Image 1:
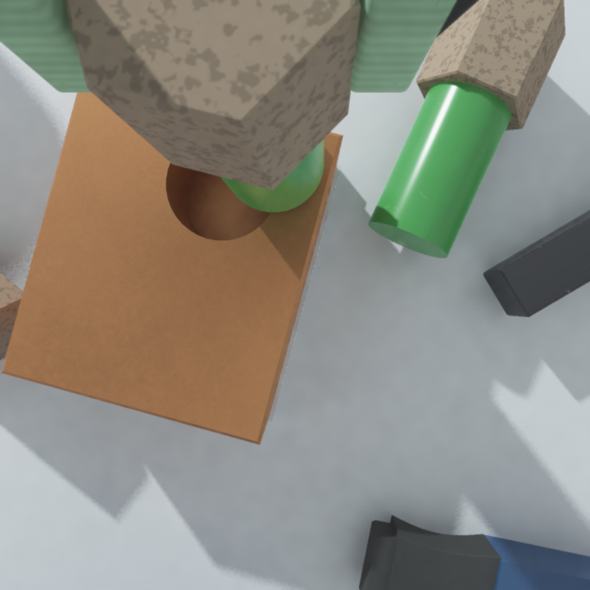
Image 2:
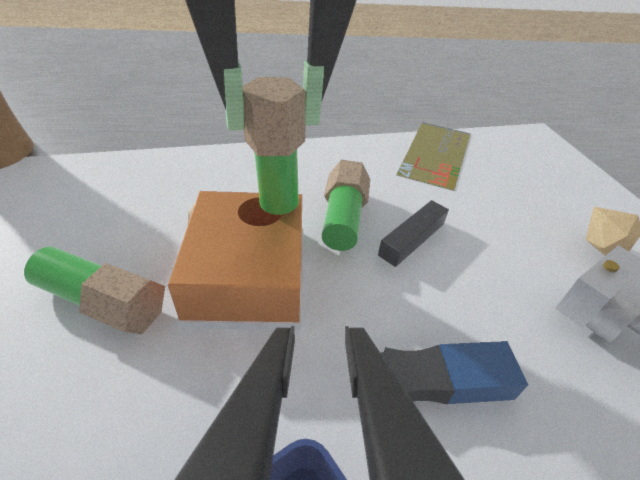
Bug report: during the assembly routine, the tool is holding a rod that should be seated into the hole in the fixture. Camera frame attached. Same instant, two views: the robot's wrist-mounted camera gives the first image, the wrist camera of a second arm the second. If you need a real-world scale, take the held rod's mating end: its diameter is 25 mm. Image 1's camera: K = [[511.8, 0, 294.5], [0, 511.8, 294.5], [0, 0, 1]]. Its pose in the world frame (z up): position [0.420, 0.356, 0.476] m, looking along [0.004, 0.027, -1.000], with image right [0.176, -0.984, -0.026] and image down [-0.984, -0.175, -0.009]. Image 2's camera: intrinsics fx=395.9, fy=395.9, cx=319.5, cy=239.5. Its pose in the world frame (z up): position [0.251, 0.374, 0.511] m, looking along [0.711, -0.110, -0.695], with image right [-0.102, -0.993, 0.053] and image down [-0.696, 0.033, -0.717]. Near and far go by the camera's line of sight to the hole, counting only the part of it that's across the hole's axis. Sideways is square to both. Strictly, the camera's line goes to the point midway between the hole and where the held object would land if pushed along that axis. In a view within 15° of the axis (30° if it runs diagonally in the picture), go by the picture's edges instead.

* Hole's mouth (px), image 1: [222, 184]
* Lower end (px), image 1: [273, 162]
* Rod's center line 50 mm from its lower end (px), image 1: [239, 72]
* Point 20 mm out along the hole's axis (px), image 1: [206, 162]
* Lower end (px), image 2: [279, 201]
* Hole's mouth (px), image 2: [260, 211]
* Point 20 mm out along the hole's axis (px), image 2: [258, 185]
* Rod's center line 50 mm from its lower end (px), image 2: [274, 131]
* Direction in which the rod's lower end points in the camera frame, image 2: [-0.02, 0.71, 0.70]
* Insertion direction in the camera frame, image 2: [-0.05, 0.72, 0.69]
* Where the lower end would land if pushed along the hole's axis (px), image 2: [279, 203]
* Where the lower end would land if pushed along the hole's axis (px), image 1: [274, 163]
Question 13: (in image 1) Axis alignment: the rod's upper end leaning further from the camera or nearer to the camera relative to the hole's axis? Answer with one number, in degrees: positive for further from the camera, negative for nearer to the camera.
1
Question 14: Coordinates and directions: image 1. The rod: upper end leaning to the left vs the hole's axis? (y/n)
Yes
